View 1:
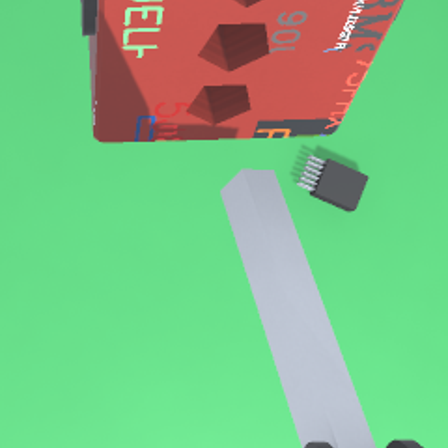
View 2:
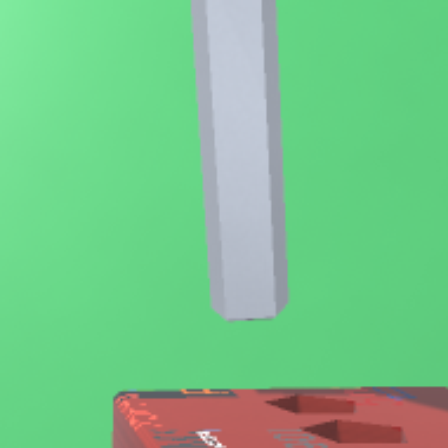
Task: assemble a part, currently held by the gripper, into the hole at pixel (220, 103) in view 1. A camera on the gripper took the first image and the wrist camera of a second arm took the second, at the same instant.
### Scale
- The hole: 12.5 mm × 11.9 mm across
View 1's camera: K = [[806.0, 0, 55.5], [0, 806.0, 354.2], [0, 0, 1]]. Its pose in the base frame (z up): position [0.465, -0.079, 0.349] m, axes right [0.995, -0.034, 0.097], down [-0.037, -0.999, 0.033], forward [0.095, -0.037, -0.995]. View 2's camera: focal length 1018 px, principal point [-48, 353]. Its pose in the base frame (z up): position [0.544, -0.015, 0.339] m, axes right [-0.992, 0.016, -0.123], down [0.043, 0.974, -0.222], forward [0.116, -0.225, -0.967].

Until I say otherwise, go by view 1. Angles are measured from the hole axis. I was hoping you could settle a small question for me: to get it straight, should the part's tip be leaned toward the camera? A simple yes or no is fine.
Yes
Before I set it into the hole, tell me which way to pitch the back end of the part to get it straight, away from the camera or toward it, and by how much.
Away from the camera by 7°
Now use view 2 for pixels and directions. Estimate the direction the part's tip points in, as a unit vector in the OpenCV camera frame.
[0.14, 0.94, 0.31]
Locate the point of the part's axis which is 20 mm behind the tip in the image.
[242, 171]
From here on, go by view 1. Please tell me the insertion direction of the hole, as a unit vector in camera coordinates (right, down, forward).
[-0.02, -0.94, 0.35]
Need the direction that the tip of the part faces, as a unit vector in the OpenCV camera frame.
[-0.14, -0.86, 0.49]
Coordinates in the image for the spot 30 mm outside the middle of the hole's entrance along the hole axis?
[236, 245]
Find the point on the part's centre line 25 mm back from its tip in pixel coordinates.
[284, 289]
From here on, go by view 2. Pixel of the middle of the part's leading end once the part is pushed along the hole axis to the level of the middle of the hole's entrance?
[247, 390]
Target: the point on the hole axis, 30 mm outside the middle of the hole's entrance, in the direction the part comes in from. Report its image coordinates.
[323, 178]
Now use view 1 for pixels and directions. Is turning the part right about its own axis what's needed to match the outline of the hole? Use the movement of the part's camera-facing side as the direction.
No
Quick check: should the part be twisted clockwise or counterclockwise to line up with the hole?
counterclockwise
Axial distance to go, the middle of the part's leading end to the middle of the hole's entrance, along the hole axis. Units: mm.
11.6 mm
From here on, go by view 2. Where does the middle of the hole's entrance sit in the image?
[313, 404]
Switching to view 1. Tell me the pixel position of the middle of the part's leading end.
[248, 184]
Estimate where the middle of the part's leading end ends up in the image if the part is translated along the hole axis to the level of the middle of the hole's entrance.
[241, 134]
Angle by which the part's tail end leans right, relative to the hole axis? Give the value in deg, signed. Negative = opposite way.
9
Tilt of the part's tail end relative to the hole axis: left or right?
Right
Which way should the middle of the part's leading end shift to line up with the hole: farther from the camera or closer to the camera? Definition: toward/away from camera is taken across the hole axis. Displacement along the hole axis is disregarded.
Closer
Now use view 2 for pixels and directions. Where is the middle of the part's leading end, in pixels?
[250, 311]
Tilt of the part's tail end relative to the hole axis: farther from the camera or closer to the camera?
Closer
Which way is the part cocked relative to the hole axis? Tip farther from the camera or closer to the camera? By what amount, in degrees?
11 degrees farther
